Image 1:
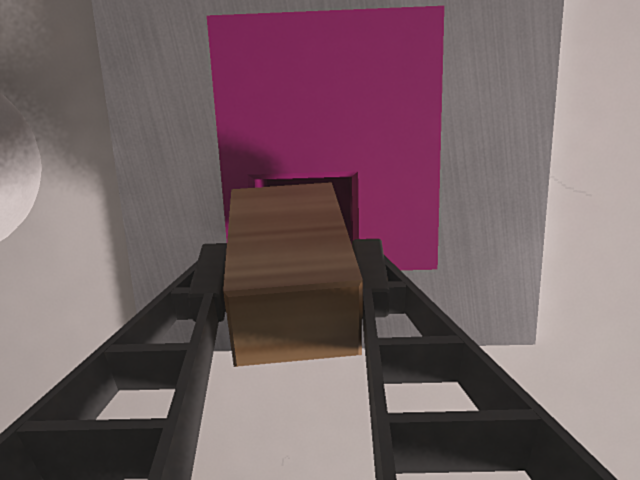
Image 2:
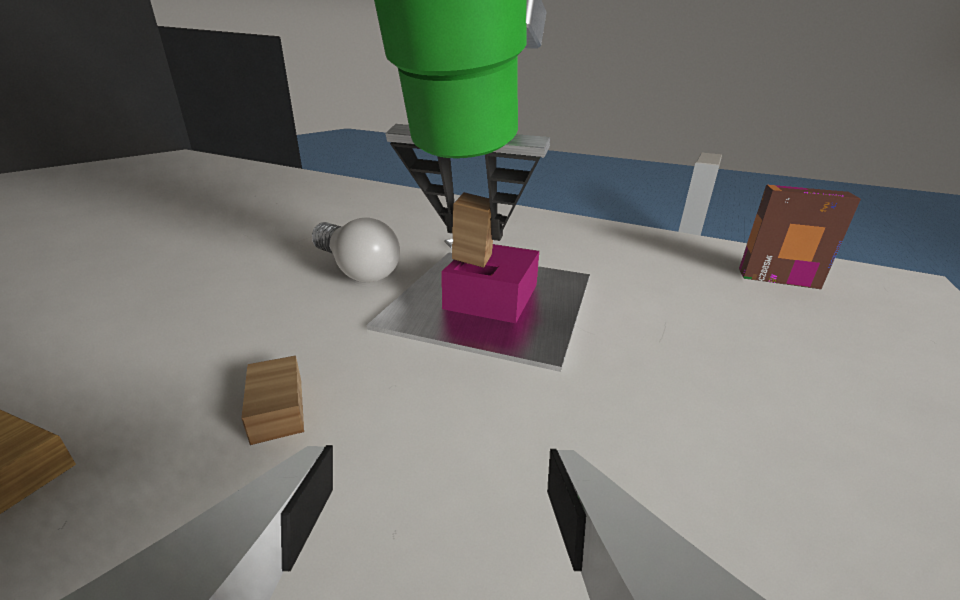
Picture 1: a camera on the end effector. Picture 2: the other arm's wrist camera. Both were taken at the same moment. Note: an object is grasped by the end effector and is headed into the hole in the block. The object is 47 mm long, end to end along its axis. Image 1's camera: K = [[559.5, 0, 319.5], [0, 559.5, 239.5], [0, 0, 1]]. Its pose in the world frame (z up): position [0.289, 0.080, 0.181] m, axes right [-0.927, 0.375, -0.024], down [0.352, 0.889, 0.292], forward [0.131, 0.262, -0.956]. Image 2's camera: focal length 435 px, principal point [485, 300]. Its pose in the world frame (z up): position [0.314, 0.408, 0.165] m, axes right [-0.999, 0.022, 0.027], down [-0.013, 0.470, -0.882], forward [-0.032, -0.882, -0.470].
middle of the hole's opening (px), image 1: [304, 213]
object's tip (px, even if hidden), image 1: [283, 216]
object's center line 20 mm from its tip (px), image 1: [288, 255]
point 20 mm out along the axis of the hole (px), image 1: [299, 234]
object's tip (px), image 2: [471, 257]
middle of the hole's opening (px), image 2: [477, 267]
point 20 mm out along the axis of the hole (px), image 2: [478, 241]
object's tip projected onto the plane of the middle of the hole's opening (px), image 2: [471, 265]
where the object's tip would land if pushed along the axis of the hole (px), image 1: [285, 210]
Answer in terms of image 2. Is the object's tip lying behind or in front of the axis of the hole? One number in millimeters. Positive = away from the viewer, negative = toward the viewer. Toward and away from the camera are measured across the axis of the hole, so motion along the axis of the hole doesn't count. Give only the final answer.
2.6
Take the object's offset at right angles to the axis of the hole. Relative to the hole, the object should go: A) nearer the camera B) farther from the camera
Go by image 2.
A
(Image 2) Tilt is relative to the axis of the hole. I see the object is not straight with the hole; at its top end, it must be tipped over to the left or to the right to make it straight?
It must be tipped to the left.
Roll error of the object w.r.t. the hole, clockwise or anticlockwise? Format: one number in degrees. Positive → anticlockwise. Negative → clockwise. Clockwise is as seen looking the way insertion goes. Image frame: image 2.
0.0
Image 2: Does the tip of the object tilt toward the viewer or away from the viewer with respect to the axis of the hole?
away
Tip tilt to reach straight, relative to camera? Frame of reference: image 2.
13.7° toward the camera.
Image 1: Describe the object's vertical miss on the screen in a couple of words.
Too far up
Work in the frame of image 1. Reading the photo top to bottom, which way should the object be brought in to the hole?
Toward the bottom
